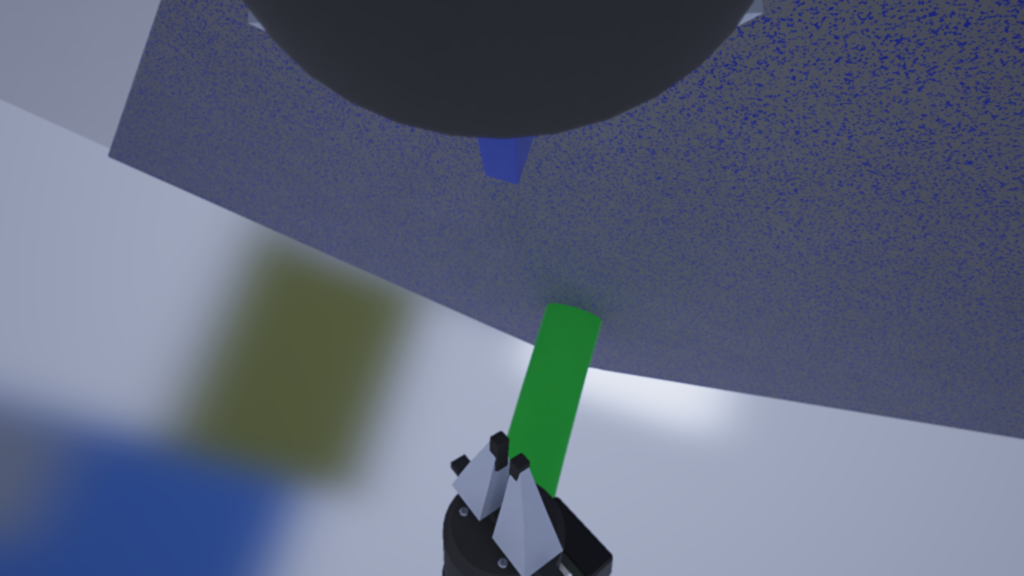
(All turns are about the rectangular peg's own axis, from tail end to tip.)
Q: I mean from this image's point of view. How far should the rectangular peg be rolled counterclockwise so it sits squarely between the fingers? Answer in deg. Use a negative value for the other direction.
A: 18
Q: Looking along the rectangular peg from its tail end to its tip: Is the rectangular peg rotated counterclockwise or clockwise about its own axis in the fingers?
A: Clockwise
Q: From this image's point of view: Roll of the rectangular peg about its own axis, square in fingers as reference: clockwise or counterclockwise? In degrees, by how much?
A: 18 degrees clockwise
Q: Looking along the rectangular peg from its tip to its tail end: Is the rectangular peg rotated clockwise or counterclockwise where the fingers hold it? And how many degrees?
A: 18 degrees counterclockwise
